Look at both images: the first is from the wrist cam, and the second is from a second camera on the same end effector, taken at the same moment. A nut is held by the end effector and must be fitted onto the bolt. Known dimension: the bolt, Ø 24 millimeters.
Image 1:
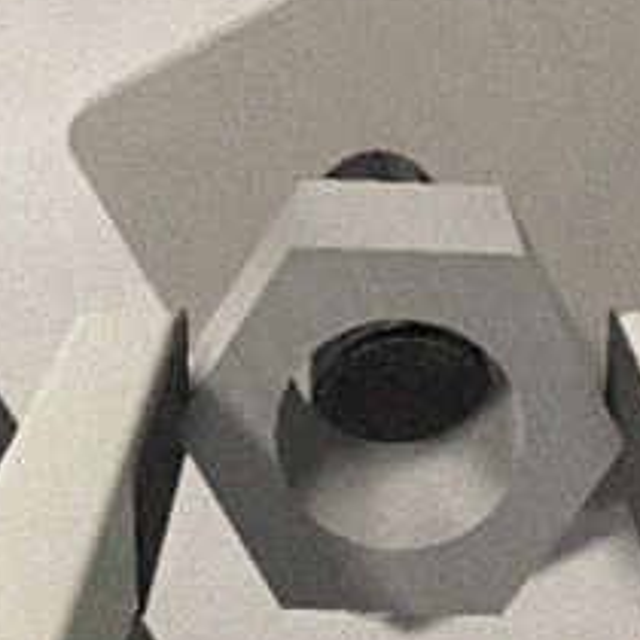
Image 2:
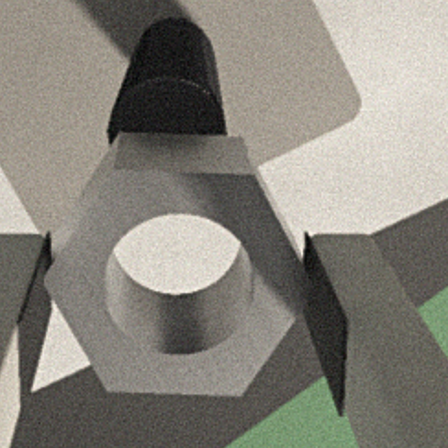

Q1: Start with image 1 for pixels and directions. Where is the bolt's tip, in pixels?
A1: (405, 430)
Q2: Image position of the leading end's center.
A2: (394, 344)
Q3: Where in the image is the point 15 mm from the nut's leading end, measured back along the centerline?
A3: (397, 409)
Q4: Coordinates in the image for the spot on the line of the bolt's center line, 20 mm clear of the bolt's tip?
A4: (418, 523)
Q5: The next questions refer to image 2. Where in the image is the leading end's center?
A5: (176, 233)
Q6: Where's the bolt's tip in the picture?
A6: (166, 135)
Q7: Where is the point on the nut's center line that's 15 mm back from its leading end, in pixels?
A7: (178, 270)
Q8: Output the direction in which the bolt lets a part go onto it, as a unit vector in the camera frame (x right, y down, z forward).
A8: [0.04, -0.18, 0.98]
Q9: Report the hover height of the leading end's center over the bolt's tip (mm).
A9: 9.7 mm
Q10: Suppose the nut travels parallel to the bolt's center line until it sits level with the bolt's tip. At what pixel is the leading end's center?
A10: (176, 212)
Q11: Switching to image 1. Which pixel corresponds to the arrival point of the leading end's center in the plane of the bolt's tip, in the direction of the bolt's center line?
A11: (389, 308)
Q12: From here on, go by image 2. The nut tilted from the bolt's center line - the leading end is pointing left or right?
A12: Left
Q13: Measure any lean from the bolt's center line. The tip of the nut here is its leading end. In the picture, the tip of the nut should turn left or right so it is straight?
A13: right
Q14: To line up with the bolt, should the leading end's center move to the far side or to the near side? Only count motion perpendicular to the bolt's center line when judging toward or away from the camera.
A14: Near side
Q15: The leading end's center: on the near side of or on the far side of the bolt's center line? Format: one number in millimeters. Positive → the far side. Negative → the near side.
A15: 15.7
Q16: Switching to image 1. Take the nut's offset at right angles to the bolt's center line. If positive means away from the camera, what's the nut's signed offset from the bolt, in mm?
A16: -16.0 mm
